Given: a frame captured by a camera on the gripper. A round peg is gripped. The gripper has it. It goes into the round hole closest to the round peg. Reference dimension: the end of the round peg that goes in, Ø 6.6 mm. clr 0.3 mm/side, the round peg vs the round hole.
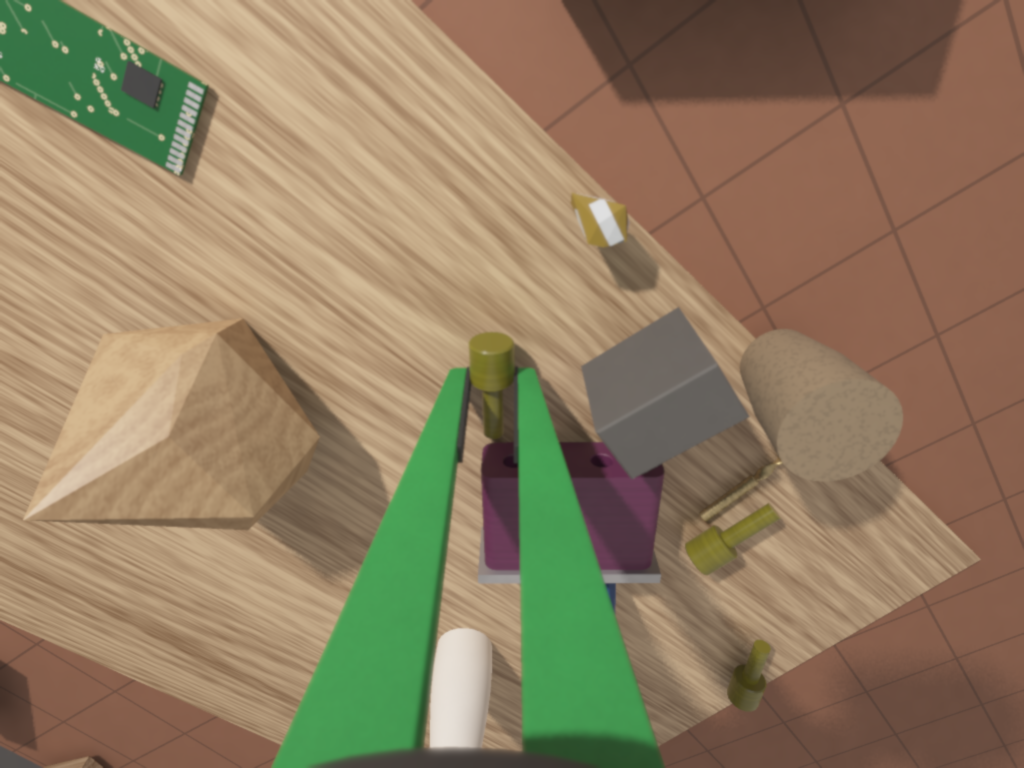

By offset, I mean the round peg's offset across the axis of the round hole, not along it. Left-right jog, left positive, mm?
-7 mm
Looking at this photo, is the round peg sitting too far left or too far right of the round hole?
It's sitting too far left.
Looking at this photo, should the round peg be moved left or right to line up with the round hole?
It should be moved right.
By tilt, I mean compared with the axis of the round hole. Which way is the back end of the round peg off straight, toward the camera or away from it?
Toward the camera, by 4°.
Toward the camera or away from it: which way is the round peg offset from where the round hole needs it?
Away
